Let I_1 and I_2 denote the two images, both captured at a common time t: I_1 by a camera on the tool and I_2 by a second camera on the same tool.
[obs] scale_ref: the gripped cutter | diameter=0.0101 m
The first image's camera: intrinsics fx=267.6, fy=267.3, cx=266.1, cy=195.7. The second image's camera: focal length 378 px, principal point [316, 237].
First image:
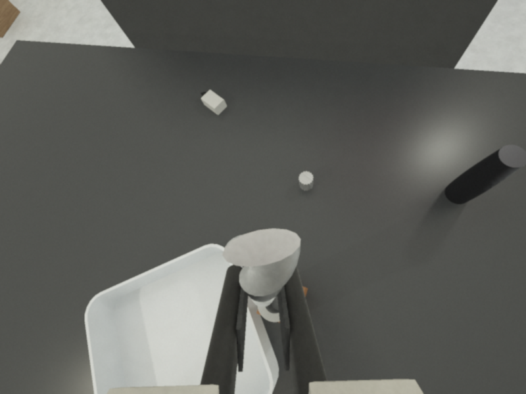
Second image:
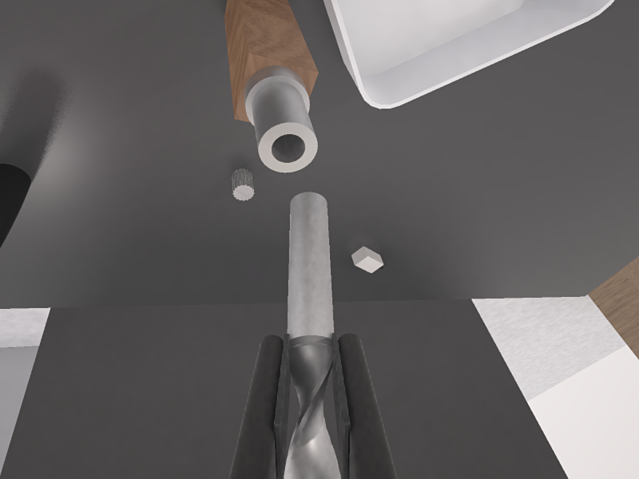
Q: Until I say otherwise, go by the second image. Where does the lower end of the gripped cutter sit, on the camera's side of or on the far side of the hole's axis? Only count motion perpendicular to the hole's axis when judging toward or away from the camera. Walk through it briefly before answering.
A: Leading end at [308, 202], hole at [288, 148]
Gap along the axis ≈ 19.7 mm
Pushed straight in, it lands at [297, 158]
Its miss has a component of 11.8 px away from the camera
Scale that way ≈ 2.69 px/mm
Offset = 11.8 / 2.69 = 4.4 mm
So: Far side
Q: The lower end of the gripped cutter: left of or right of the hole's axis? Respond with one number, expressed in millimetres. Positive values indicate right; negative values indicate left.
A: 1.8
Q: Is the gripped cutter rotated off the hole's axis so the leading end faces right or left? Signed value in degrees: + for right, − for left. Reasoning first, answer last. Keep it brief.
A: Leading end at [308, 202]
50 mm back along its center line: [311, 390]
If it were straight, that would be at [355, 379]
The difference has a component of 46.2 px left
At about 5.16 px/mm, that's 46.2 / 5.16 = 9.0 mm
Its rear end leans asin(9.0 / 50) = 10° that way, so its leading end points right
So: 10
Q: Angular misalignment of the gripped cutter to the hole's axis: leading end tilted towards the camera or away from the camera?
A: Towards
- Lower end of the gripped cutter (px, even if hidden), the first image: [262, 294]
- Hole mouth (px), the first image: [274, 302]
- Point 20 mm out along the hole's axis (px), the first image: [268, 304]
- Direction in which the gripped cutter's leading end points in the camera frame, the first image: [-0.01, 0.40, 0.92]
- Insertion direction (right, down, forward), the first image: [0.16, 0.33, 0.93]
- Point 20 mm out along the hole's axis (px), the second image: [299, 193]
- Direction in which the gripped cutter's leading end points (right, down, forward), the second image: [-0.02, -0.80, 0.60]
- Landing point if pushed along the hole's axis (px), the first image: [269, 294]
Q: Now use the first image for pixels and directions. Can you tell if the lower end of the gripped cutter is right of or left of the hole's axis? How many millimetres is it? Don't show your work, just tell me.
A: Left, 2.6 mm
